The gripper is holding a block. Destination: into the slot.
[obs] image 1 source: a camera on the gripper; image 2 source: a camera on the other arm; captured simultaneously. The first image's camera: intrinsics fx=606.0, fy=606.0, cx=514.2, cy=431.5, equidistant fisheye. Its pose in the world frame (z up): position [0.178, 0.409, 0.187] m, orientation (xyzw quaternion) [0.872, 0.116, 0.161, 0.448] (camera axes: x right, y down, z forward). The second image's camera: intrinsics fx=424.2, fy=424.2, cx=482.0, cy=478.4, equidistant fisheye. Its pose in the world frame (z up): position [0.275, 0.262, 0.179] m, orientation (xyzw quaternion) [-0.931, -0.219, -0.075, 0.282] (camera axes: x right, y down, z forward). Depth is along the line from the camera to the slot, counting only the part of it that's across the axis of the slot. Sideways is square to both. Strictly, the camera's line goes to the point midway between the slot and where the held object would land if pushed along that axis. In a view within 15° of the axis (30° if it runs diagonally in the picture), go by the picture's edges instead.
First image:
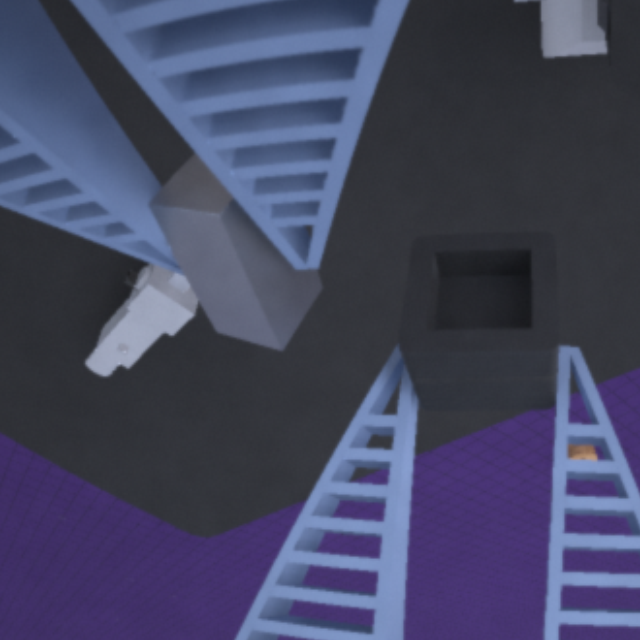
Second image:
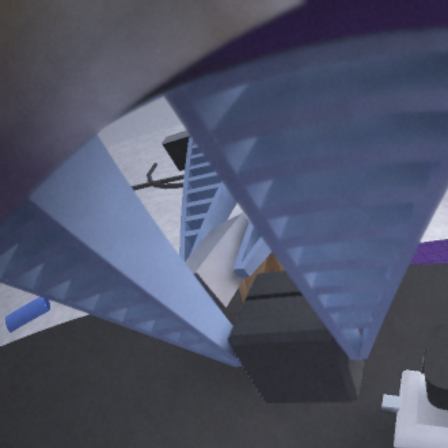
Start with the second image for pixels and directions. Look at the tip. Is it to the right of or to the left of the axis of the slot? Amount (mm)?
left, 35.2 mm
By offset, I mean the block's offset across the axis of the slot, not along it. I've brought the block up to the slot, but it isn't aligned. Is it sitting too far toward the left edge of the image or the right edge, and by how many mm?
The left edge, 35.2 mm
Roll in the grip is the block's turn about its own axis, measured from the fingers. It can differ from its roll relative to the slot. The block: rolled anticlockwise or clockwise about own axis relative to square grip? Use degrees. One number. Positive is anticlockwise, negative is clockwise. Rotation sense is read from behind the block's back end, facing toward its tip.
-18
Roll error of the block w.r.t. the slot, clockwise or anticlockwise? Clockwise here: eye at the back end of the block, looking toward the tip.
clockwise
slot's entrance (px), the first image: (480,287)
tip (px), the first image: (269,310)
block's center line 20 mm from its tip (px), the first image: (236,235)
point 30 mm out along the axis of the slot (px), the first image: (464,164)
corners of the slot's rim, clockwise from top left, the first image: (434,252), (531,249), (532,328), (425,330)
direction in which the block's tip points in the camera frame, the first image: [-0.02, 0.47, 0.88]
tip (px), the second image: (195,298)
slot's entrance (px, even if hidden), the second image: (314,307)
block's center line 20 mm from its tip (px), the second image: (222,258)
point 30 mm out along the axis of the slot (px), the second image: (337,245)
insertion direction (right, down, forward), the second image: [0.00, 0.92, -0.39]
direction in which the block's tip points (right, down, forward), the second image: [-0.05, 0.90, -0.44]
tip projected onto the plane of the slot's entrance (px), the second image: (190,306)
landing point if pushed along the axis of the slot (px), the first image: (275,320)
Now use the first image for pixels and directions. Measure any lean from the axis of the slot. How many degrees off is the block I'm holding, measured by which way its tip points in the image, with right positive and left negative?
-4°
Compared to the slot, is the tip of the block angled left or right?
Left.
